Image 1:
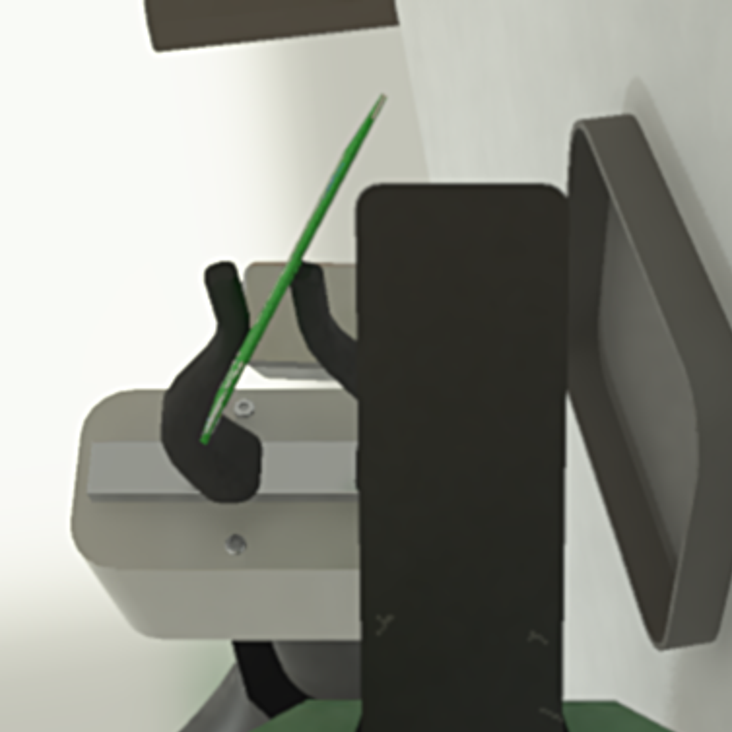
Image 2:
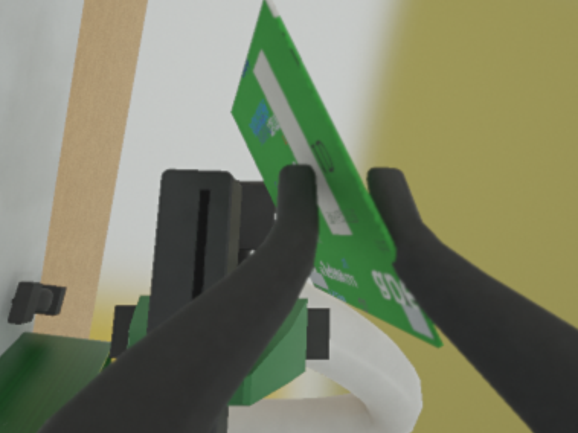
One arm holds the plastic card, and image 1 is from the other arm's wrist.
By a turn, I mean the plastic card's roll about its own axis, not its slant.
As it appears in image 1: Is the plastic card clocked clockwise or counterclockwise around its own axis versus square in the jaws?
Clockwise

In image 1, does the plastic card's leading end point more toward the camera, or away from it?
Toward
